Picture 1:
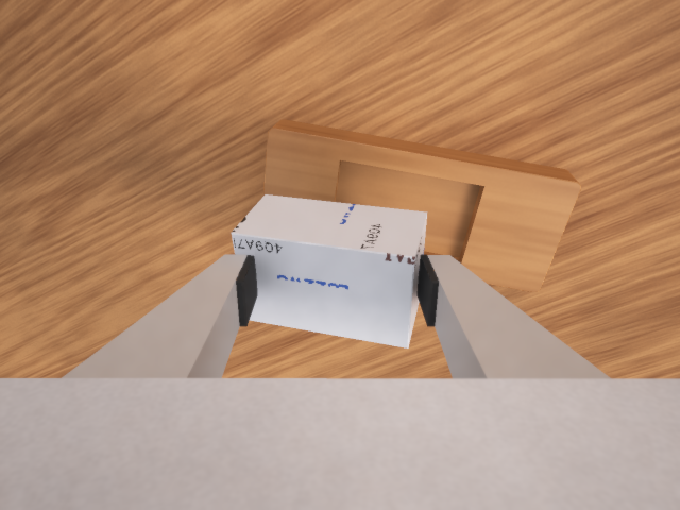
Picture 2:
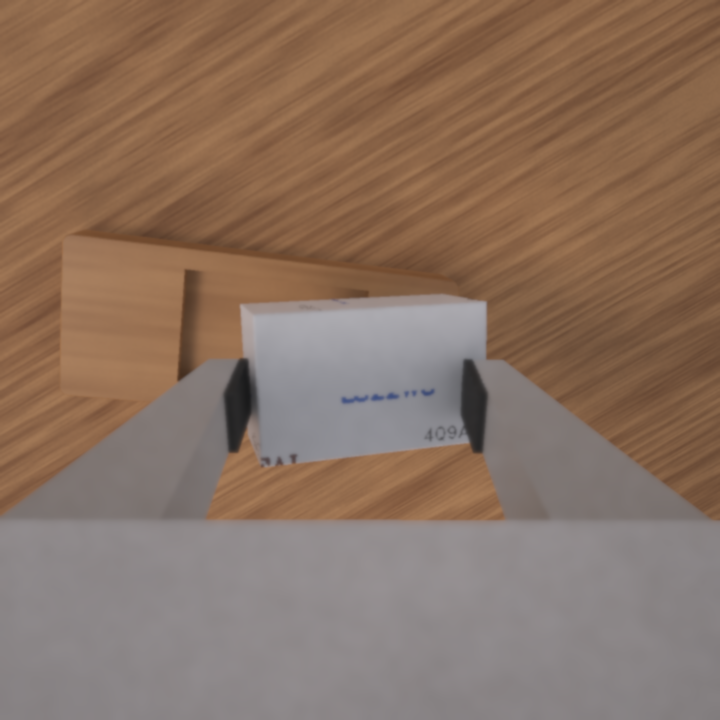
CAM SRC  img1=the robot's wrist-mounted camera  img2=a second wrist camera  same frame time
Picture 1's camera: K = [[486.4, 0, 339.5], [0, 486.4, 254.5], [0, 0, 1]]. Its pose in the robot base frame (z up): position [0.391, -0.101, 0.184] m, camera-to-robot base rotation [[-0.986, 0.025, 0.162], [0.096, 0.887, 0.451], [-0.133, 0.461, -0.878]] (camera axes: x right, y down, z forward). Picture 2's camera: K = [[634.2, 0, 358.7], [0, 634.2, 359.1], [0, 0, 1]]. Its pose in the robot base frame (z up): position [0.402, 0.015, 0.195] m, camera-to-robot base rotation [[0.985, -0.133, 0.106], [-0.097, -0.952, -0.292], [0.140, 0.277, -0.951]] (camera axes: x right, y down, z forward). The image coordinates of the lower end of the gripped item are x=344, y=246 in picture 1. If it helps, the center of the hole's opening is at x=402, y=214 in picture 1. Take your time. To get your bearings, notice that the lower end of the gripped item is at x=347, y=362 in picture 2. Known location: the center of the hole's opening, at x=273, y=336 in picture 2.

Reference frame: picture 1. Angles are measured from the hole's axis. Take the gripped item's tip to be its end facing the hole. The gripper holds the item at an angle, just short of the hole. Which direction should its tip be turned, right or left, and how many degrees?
Left, 7.4 degrees
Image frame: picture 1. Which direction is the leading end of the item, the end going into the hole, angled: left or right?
right
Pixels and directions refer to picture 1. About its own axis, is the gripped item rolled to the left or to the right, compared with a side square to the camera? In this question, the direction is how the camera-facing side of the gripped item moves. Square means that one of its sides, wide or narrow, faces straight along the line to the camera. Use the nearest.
Left
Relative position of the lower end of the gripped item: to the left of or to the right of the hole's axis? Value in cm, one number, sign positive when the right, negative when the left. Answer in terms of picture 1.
-1.81
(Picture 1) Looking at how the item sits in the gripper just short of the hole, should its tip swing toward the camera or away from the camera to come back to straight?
Its tip should swing 6.9° away from the camera.
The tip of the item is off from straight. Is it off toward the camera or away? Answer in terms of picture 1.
toward
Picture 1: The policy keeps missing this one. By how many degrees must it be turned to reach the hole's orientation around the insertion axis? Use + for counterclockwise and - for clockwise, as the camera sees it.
-8.3°
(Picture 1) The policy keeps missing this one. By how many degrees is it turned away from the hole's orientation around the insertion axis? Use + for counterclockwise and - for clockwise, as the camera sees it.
8.3°
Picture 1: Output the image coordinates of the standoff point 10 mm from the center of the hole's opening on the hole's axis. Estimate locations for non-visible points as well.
x=401, y=225
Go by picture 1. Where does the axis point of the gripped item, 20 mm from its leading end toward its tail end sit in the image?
x=326, y=282
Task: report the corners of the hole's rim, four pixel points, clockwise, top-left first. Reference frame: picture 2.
x=184, y=269, x=369, y=290, x=353, y=397, x=176, y=381
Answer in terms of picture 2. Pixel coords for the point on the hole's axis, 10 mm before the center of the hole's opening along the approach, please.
x=273, y=344
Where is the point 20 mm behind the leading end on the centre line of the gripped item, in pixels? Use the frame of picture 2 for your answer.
x=371, y=378
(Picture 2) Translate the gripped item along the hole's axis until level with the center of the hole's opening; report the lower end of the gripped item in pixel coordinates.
x=335, y=334
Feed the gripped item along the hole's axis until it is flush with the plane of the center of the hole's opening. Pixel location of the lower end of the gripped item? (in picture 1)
x=353, y=211
